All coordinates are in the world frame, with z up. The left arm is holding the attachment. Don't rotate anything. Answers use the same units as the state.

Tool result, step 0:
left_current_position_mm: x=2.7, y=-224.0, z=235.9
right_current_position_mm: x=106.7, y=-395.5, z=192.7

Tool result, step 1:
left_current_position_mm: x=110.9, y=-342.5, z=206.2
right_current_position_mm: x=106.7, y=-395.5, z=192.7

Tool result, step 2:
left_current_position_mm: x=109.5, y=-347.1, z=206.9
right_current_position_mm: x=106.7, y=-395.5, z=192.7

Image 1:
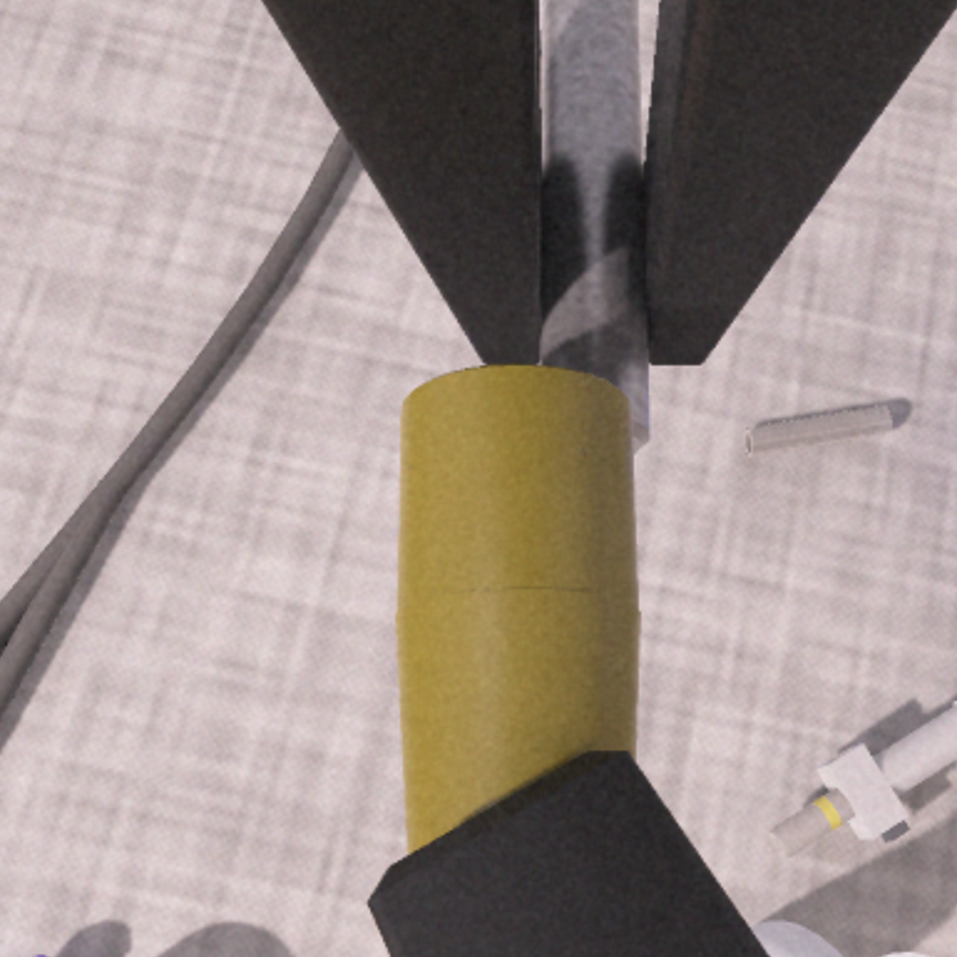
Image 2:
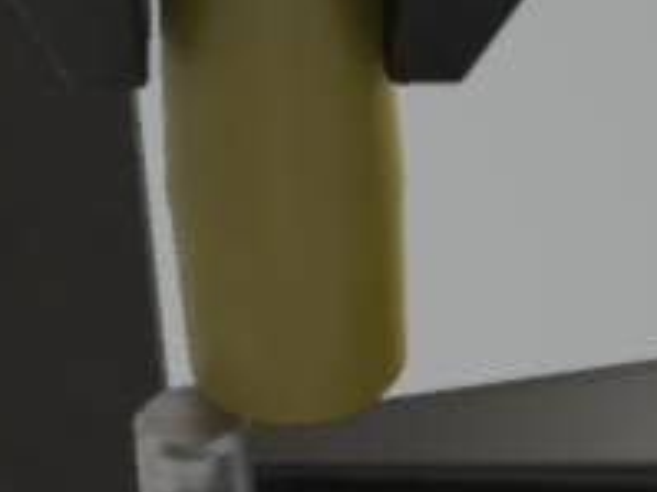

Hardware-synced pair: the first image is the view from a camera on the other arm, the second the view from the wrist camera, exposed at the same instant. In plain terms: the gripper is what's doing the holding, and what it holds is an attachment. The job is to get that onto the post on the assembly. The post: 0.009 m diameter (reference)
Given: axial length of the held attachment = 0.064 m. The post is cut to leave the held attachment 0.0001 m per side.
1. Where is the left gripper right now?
x=109.5, y=-347.1, z=206.9

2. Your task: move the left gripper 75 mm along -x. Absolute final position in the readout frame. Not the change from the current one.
x=34.5, y=-347.1, z=206.9
